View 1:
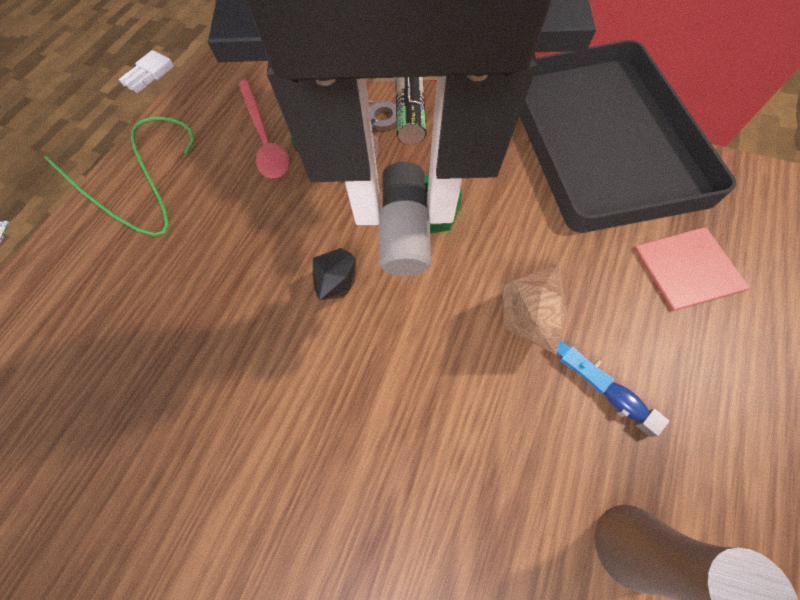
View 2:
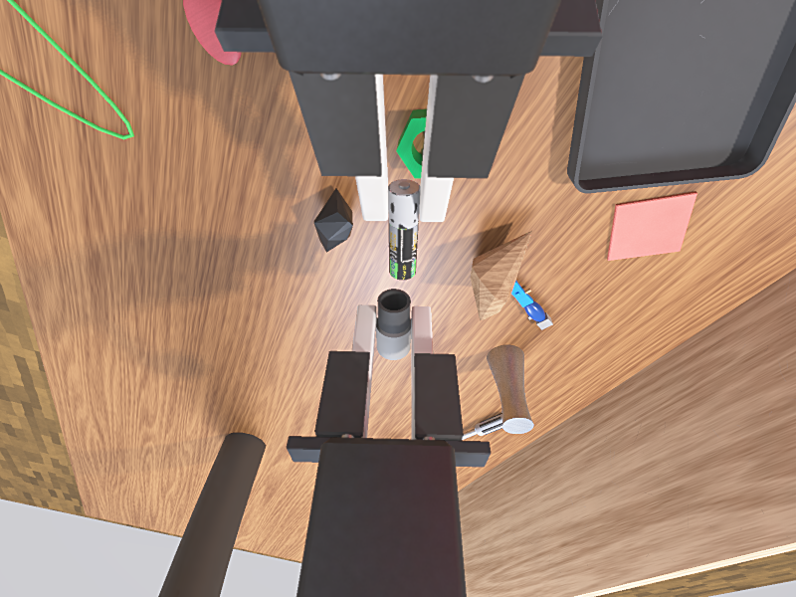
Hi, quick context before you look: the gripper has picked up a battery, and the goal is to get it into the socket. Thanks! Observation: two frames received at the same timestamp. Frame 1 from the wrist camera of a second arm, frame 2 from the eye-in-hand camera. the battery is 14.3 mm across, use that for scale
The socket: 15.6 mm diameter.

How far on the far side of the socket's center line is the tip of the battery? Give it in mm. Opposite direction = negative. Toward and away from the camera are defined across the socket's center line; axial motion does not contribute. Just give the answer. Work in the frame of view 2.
0.1
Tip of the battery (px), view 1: (411, 135)
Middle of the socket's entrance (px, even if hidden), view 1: (403, 175)
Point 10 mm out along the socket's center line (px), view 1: (402, 157)
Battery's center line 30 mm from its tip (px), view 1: (409, 86)
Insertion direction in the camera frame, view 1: [0.02, 0.95, -0.30]
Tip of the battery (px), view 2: (402, 271)
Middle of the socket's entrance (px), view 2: (394, 300)
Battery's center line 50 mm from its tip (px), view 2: (404, 186)
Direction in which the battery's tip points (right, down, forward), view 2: [-0.01, 0.69, 0.73]
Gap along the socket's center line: 22.7 mm
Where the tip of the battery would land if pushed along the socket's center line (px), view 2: (401, 300)
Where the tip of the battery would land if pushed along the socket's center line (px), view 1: (412, 175)
